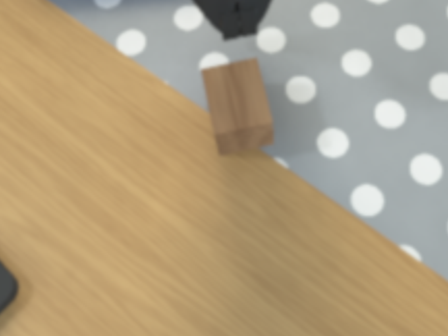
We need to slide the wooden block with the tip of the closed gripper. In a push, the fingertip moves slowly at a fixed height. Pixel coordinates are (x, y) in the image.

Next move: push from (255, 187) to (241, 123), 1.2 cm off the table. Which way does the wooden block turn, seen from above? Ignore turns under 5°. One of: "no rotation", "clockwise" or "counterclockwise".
no rotation
